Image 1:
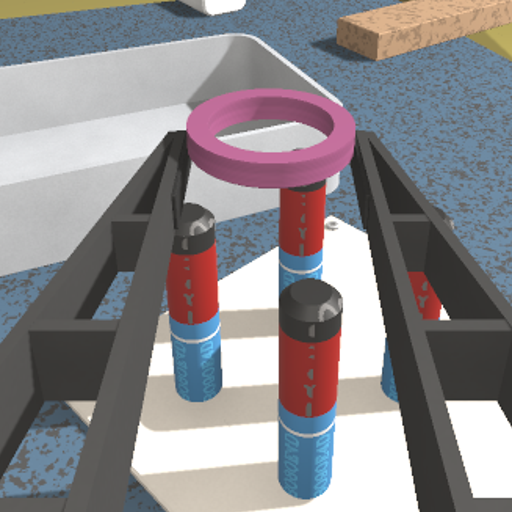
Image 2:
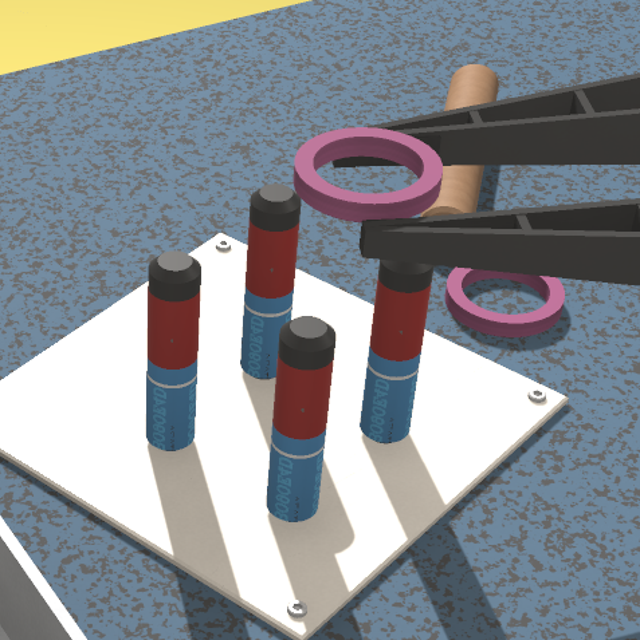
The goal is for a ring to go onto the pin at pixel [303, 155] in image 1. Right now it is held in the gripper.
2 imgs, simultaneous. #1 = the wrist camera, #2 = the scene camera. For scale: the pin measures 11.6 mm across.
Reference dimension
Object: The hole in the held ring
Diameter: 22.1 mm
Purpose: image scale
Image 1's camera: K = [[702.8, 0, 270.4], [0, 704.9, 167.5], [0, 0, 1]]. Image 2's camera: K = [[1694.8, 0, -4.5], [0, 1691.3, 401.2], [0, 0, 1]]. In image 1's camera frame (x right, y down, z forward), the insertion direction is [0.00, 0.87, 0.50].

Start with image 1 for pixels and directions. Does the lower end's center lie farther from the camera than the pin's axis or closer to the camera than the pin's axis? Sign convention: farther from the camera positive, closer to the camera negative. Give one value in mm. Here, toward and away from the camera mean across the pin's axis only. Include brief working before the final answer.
Image 1: lower end at [270, 146], pin at [303, 155]
Image 2: lower end at [366, 184], pin at [175, 260]
Let g be the gap along the axis, d the offset away from image 1's camera, and s the offset to the right in image 1
s ≈ -6.7 mm
In image 1 it looks 1.5 mm out along the axis: 0.88 g + 0.48 d + 0.01 s = 1.5
In image 2 it looks 38.4 mm across the axis (right is positive): -1.0 d - 0.08 s = 38.4
Solving: g = 22.4 mm, d = -37.9 mm
So: -37.9

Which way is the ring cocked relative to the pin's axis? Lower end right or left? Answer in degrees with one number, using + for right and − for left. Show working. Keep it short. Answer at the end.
Lower end at [270, 146]
10 mm back along its center line: [271, 94]
If it were straight, that would be at [270, 94]
The difference has a component of 0.7 px right
At about 5.83 px/mm, that's 0.7 / 5.83 = 0.1 mm
Its tail end leans asin(0.1 / 10) = 1° that way, so its lower end points left
So: -1

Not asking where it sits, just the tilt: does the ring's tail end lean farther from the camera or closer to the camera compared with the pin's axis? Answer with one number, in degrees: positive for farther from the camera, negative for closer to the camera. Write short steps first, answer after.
Lower end at [270, 146]
10 mm back along its center line: [271, 94]
If it were straight, that would be at [270, 94]
The difference has a component of 0.0 px farther from the camera
At about 2.38 px/mm, that's 0.0 / 2.38 = 0.0 mm
Its tail end leans asin(0.0 / 10) = 0° that way
So: 0
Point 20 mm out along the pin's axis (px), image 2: [177, 182]
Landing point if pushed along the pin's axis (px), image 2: [356, 273]
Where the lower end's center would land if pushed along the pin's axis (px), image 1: [270, 249]

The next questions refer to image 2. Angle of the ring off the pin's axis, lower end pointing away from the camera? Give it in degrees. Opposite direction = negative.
-1

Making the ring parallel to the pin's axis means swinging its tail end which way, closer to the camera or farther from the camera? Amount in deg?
Closer, 1 deg
